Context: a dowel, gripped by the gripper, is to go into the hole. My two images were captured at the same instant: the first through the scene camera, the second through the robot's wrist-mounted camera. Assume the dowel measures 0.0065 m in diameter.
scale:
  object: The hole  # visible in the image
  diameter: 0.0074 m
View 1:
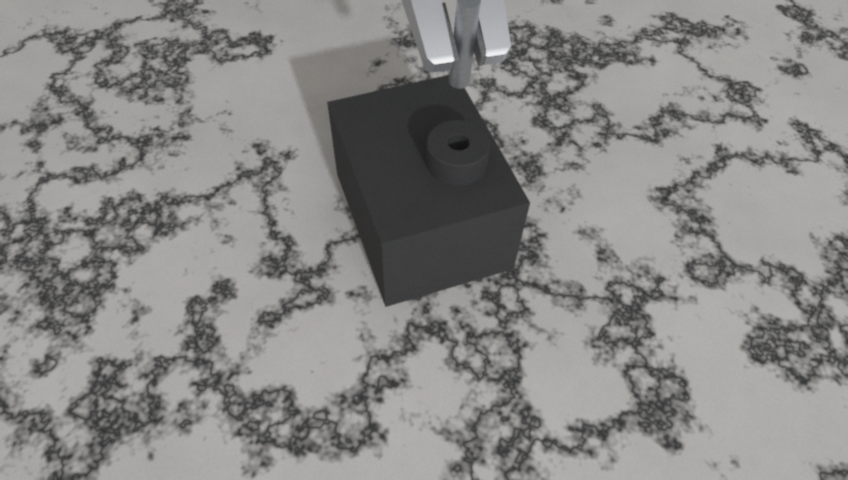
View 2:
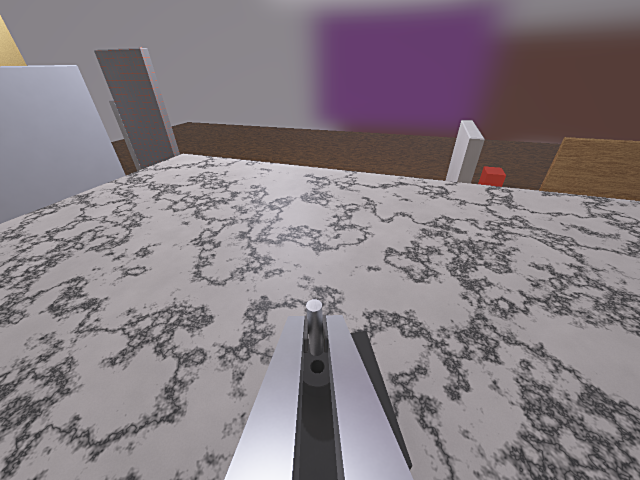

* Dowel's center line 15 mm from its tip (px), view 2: [315, 327]
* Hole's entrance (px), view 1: [458, 141]
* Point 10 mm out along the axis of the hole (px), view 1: [460, 119]
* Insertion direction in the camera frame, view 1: [-0.02, 0.58, 0.82]
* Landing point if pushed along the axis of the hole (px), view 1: [455, 132]
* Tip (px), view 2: [316, 349]
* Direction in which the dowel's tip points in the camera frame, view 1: [-0.04, 0.55, 0.84]
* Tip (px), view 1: [459, 81]
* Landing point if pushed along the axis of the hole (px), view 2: [317, 375]
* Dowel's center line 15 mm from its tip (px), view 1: [464, 41]
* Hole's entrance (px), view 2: [317, 366]
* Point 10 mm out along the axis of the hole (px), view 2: [317, 355]

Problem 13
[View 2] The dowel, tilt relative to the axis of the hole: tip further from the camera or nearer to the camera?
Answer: Nearer
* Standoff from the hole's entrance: 22 mm
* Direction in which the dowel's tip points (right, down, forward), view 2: [0.04, 0.85, 0.52]

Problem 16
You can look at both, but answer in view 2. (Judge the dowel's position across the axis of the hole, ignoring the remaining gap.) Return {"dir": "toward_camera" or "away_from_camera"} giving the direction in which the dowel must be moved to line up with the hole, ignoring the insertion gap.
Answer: {"dir": "away_from_camera"}
